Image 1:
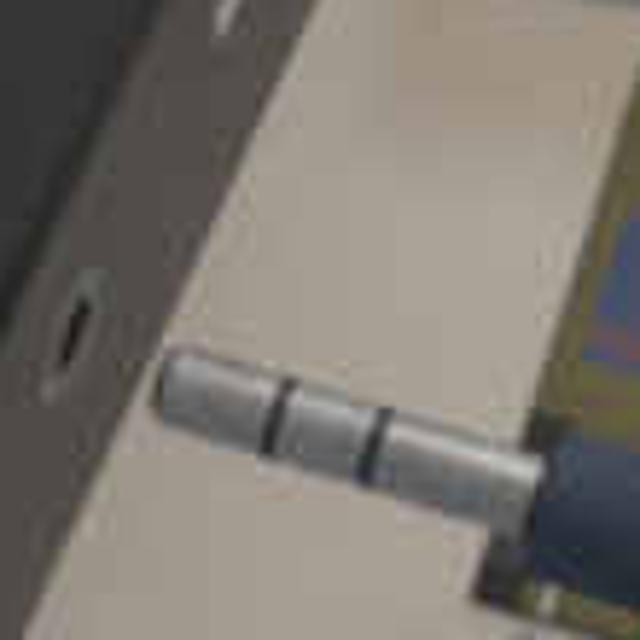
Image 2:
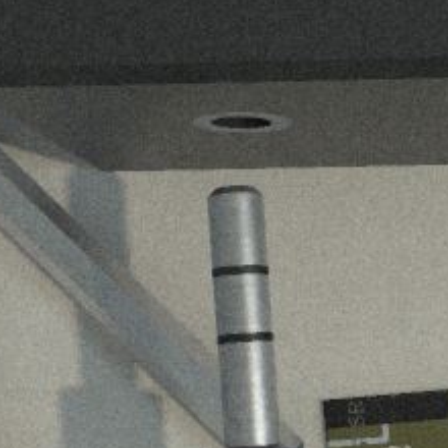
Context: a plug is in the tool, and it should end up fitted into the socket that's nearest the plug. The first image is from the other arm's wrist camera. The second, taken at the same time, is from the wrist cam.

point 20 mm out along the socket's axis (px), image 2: x=245, y=300
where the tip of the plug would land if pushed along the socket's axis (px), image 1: x=67, y=347
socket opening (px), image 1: x=72, y=336
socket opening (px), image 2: x=241, y=122
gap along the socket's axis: 7.4 mm
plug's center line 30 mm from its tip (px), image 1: x=545, y=502
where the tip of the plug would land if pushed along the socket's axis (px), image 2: x=233, y=122
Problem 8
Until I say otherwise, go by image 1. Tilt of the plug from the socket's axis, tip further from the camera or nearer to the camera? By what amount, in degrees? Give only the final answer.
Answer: nearer, 1°
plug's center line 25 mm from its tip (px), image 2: x=250, y=409
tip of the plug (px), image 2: x=234, y=188
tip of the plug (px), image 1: x=159, y=381
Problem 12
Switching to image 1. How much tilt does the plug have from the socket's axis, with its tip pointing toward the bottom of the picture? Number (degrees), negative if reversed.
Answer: 3
